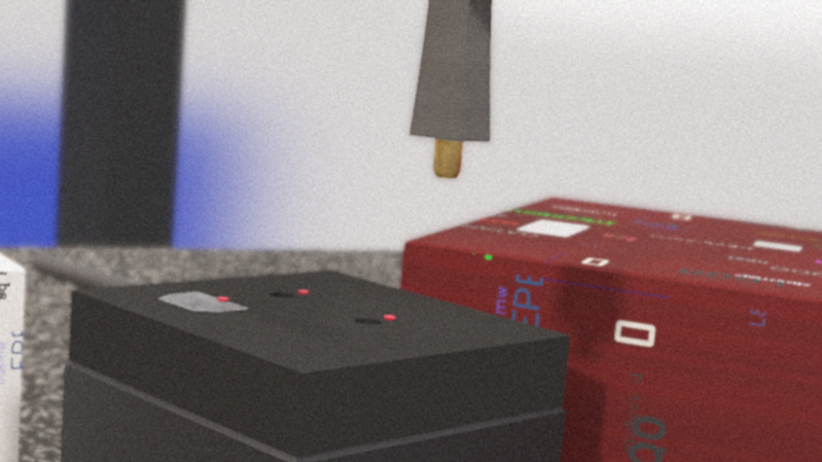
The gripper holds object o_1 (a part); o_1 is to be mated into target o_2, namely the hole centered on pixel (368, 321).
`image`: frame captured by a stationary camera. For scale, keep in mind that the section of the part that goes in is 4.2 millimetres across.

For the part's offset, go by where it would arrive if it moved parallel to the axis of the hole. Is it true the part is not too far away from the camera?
Yes
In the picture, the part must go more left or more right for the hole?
More left
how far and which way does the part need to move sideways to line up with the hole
10 mm left
